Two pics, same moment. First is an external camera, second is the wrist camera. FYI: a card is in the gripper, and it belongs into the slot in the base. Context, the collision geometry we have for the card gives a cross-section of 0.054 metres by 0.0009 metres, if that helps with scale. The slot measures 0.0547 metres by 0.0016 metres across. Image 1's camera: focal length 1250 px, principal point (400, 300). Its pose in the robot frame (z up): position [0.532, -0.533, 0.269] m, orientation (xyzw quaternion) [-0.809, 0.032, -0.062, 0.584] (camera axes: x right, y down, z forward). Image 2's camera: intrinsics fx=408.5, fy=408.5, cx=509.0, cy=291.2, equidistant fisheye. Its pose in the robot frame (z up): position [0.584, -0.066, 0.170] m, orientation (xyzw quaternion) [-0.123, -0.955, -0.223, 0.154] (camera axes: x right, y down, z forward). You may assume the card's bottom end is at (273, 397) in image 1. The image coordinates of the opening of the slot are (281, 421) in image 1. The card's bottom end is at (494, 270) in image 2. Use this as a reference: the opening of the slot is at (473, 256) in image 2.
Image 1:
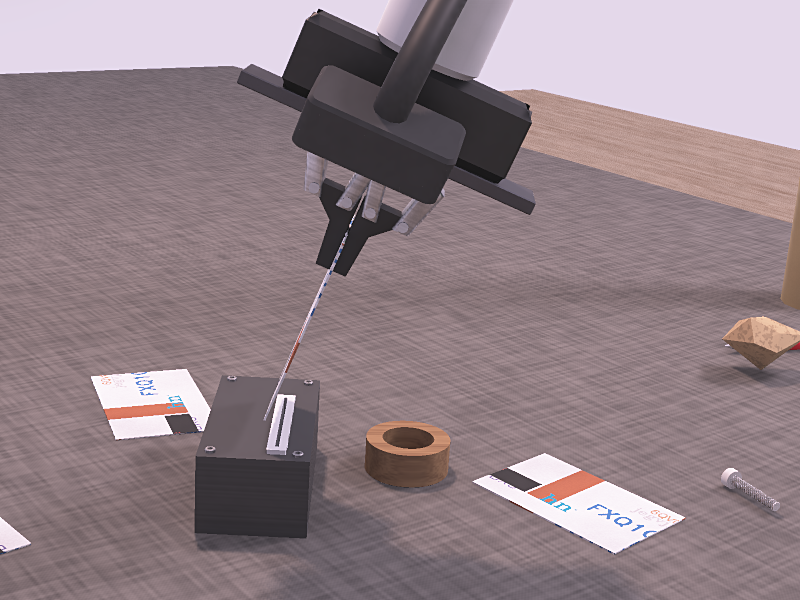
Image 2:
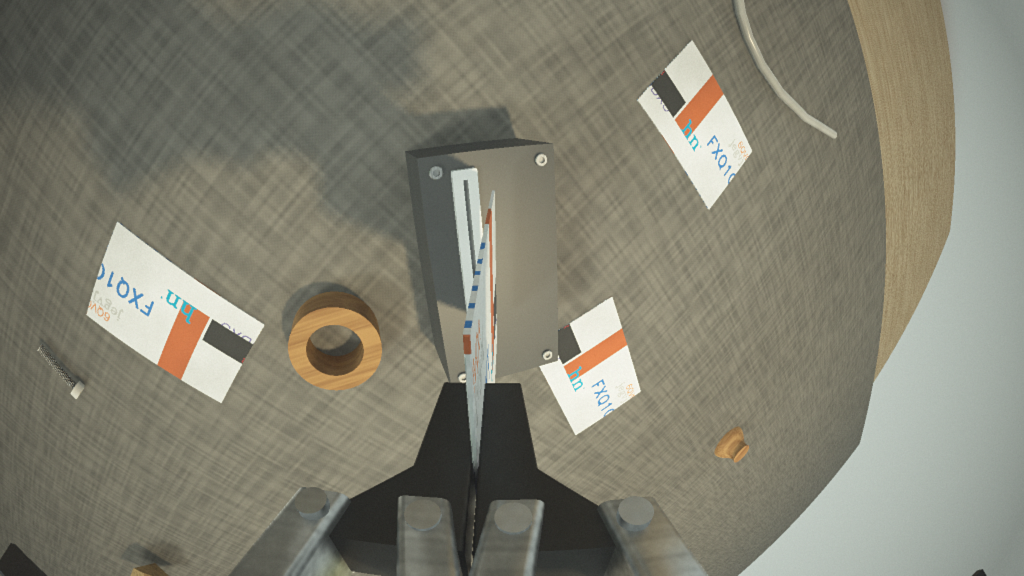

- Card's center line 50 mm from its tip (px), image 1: (316, 301)
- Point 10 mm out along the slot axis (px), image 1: (282, 400)
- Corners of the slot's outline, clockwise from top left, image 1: (284, 398), (287, 398), (278, 446), (275, 445)
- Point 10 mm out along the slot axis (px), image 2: (481, 266)
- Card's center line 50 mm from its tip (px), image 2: (487, 354)
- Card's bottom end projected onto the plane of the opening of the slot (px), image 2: (485, 260)
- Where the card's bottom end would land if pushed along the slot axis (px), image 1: (272, 418)
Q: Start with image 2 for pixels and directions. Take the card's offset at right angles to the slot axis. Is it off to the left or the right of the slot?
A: right
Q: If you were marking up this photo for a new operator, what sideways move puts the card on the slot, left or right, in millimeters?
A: Left, 4.5 mm
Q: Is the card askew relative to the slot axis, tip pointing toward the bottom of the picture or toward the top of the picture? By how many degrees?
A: Up, 1°
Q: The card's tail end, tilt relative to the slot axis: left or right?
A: Left
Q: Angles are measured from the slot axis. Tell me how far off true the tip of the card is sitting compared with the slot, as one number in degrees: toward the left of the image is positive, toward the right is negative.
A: -20°
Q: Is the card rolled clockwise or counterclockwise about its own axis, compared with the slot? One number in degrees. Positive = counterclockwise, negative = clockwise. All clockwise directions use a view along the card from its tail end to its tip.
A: -4
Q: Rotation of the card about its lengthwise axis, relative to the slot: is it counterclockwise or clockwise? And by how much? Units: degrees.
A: Clockwise, 4°
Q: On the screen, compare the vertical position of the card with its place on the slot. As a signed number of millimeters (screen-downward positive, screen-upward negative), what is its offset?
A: +1.9 mm
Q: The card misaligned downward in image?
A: Yes
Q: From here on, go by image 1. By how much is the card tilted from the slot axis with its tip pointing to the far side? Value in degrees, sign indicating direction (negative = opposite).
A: 2
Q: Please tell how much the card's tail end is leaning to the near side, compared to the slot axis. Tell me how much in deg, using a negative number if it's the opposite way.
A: 2
